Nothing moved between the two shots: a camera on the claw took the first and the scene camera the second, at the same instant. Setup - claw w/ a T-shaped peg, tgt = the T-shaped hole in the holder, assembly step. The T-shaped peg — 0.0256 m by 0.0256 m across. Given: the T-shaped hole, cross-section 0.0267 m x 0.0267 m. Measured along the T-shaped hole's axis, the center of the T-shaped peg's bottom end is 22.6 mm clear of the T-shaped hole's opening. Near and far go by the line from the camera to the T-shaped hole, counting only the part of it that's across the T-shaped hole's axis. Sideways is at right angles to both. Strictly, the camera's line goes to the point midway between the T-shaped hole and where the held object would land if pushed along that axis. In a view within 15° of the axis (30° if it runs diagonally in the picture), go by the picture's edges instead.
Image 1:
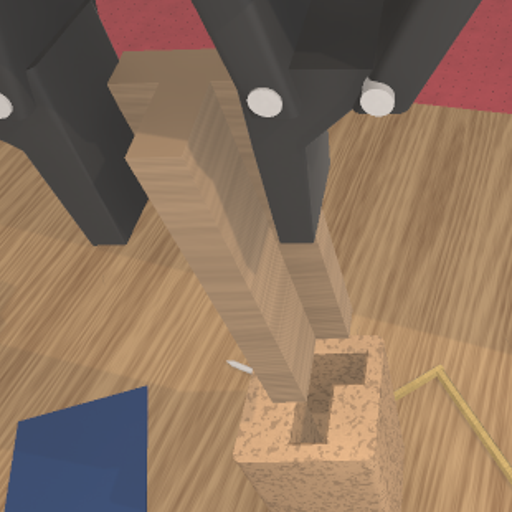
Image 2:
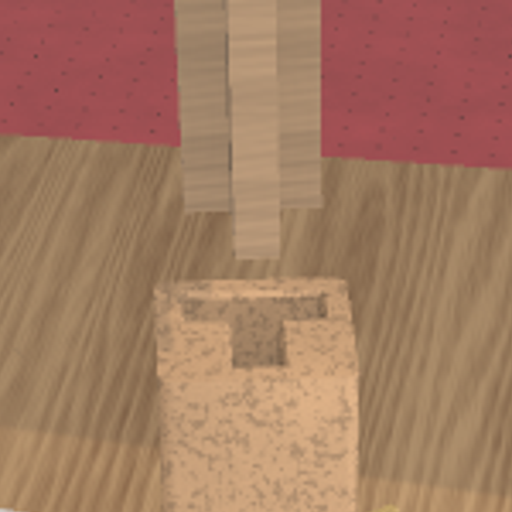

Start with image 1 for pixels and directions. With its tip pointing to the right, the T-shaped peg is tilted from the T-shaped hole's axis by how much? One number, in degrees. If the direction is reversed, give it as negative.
2.0
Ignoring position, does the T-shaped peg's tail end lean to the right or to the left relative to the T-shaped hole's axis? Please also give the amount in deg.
Left, 2.0 degrees
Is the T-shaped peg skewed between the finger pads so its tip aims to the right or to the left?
Right
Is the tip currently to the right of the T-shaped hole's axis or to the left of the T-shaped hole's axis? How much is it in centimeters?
0.00 cm
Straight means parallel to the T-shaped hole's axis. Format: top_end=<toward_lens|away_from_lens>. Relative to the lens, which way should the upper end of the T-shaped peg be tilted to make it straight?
top_end=away_from_lens
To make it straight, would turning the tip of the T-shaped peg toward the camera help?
Yes
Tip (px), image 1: (297, 354)
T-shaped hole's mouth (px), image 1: (313, 394)
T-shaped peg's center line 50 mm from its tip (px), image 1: (242, 236)
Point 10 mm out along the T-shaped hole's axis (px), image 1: (306, 377)
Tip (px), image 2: (254, 221)
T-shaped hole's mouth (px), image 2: (254, 328)
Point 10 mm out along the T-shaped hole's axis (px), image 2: (254, 281)
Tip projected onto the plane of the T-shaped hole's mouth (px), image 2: (255, 329)
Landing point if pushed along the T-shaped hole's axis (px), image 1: (313, 395)
